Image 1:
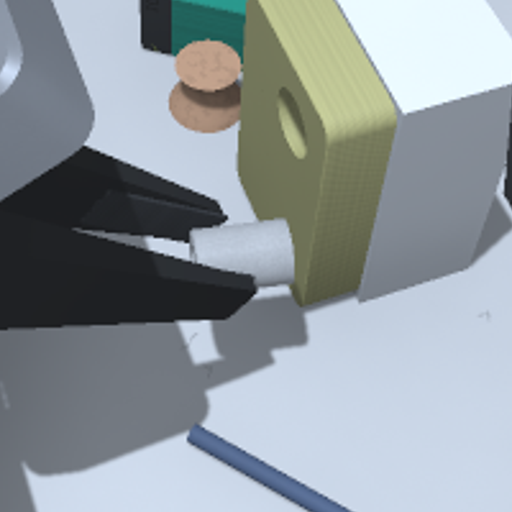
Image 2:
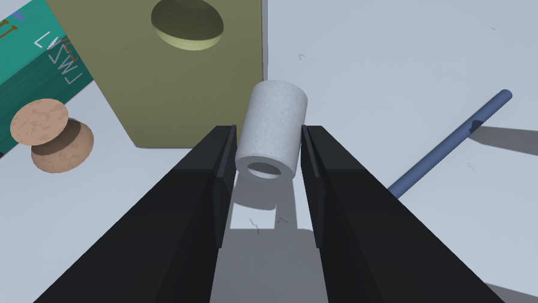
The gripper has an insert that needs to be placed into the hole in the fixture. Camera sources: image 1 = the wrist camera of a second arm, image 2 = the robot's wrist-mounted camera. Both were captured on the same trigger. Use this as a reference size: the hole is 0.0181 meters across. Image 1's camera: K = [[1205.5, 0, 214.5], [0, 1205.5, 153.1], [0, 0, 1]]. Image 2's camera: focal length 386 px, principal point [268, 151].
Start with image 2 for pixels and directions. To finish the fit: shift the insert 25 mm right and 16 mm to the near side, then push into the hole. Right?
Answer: Not yet. That move goes the wrong way. Tilt the insert's rear end 11 deg right, pivoting on its leading end. Shift the insert 25 mm left and 16 mm to the near side. Then guide it straight in.
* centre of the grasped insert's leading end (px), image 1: [287, 251]
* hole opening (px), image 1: [292, 123]
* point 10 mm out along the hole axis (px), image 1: [253, 133]
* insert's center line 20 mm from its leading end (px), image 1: [206, 261]
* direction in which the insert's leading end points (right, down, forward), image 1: [0.99, -0.12, 0.12]
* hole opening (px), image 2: [187, 25]
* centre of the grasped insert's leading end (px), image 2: [279, 98]
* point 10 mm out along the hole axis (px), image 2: [183, 54]
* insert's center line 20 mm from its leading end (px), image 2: [266, 159]
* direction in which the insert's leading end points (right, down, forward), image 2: [0.18, -0.86, 0.48]
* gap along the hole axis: 9 mm
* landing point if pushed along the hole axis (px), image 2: [279, 72]
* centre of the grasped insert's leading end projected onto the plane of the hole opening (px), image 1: [323, 240]
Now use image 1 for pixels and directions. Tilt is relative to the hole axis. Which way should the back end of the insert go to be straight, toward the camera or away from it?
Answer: Toward the camera, by 5°.
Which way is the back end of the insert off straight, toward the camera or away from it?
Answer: Away from the camera, by 5°.
